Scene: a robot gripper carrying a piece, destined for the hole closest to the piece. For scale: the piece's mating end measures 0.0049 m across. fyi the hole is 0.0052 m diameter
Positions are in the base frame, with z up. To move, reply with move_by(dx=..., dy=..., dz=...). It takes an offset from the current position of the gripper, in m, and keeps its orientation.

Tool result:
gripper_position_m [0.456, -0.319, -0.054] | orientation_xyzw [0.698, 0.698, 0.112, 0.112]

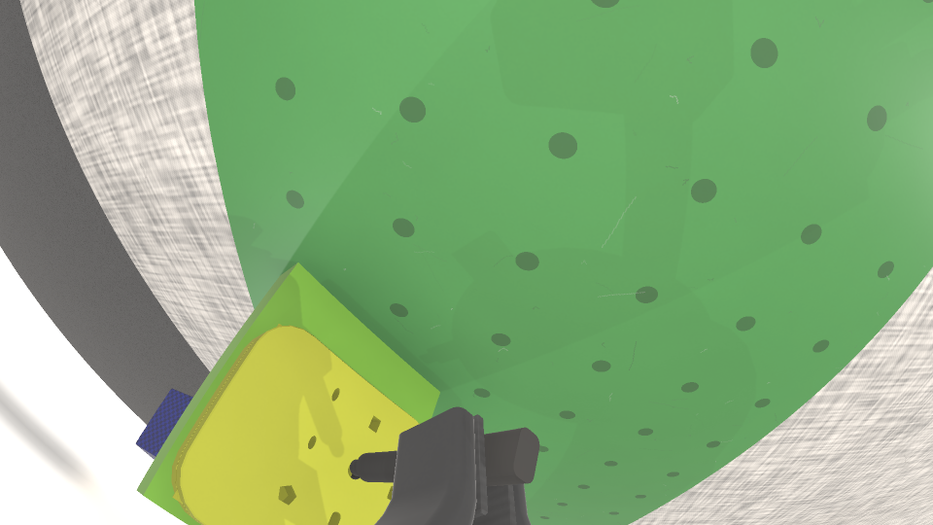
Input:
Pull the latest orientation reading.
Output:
[0.698, 0.698, 0.112, 0.112]
